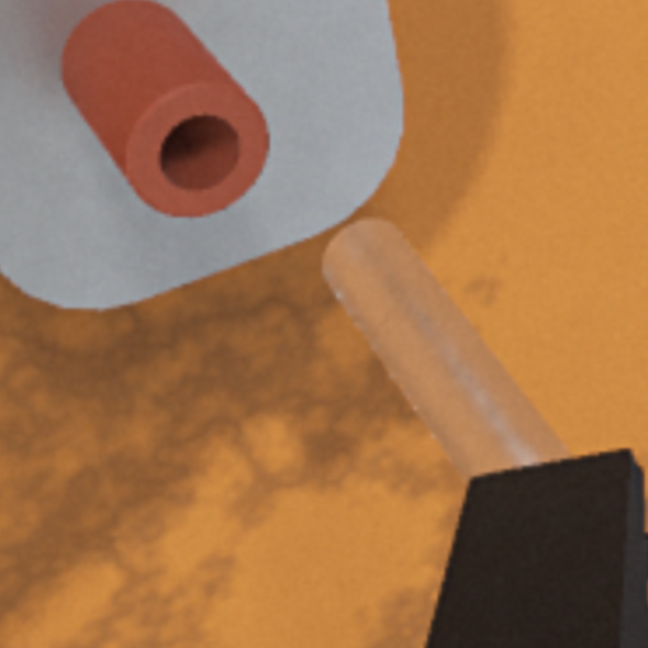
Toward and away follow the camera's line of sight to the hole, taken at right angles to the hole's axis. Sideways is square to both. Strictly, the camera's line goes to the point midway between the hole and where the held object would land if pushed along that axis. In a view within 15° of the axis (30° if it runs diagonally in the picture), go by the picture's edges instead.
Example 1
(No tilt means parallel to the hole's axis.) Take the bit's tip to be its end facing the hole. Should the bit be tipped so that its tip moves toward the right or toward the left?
Its tip should move toward the left.
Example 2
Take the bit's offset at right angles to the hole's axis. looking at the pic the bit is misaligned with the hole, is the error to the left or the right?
to the right
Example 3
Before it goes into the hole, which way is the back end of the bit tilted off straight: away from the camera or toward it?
The back end is tilted 3° away from the camera.
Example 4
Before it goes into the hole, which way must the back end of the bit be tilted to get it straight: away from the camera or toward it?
The back end must be tilted 3° toward the camera.
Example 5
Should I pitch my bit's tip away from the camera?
Yes.
